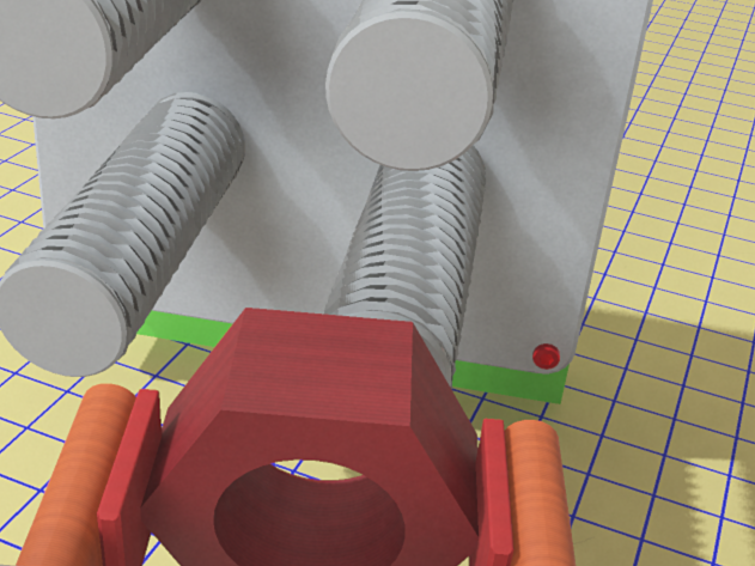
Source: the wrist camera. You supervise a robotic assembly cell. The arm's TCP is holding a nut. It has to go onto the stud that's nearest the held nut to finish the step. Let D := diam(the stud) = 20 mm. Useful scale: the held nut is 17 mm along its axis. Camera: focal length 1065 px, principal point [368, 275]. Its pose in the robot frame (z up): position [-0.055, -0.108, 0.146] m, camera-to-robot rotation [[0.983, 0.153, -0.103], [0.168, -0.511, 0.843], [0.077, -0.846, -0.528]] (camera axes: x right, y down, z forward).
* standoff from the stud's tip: 15.6 mm
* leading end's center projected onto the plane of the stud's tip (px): [347, 345]
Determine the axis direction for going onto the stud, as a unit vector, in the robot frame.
[0.00, 1.00, 0.00]
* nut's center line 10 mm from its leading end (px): [315, 480]
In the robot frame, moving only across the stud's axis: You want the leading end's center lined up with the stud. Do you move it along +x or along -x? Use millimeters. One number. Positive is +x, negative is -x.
4.6
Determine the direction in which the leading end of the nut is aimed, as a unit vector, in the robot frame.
[-0.12, 0.99, 0.06]
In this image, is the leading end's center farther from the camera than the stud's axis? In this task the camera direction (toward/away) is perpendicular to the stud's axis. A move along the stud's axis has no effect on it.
no
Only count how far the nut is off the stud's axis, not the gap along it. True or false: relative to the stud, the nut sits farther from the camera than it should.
False
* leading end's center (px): [322, 419]
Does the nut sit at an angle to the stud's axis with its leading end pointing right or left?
left
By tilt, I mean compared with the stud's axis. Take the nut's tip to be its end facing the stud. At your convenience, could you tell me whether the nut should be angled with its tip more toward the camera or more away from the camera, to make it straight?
Away
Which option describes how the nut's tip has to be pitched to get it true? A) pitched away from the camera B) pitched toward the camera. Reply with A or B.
A
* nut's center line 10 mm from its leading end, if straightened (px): [304, 475]
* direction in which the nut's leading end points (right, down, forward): [0.05, -0.58, 0.82]
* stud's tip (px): [378, 375]
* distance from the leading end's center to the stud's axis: 6.2 mm
